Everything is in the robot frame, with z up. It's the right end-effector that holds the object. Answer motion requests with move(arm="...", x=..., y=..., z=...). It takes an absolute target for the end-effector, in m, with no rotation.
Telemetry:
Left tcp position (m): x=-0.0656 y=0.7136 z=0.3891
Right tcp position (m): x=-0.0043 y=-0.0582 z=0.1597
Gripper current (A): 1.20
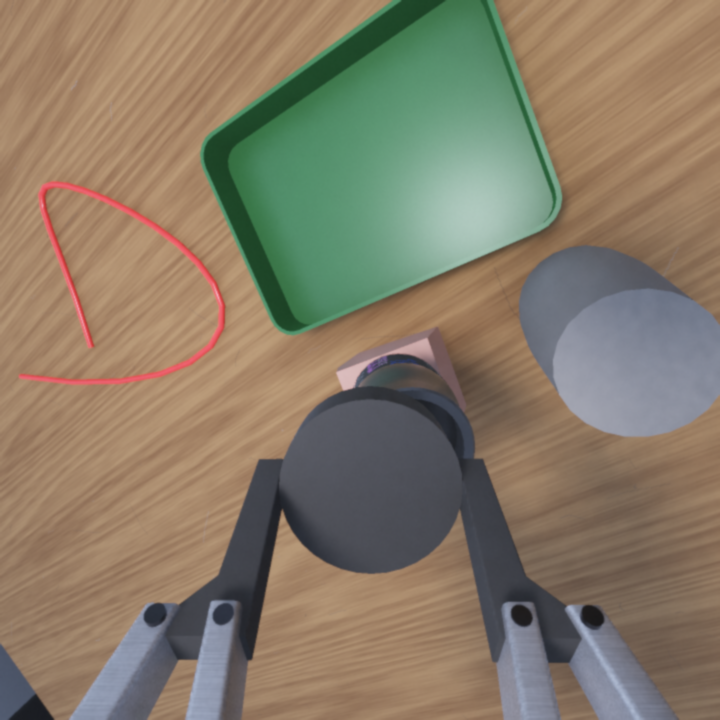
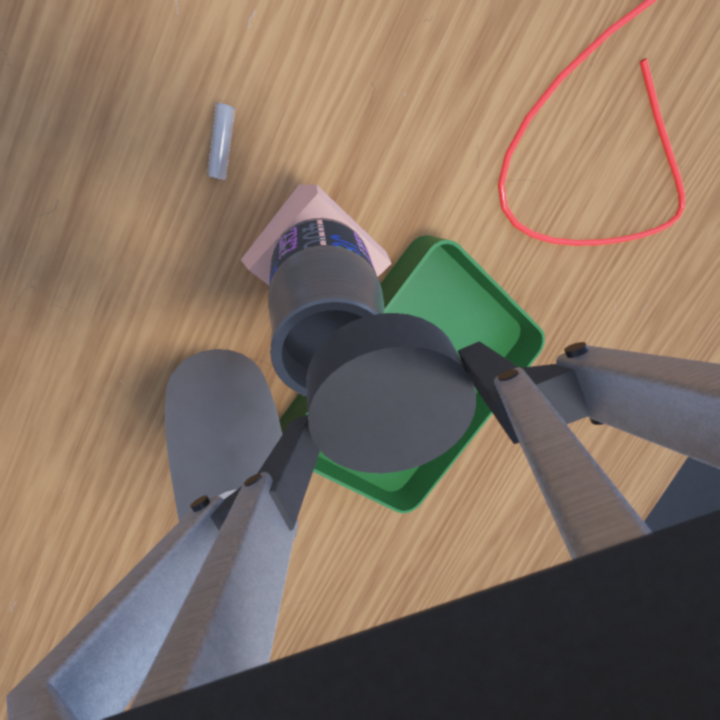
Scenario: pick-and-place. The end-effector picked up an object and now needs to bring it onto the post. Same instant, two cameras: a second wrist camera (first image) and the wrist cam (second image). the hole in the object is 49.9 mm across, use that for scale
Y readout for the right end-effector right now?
-0.0582
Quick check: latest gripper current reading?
1.20 A
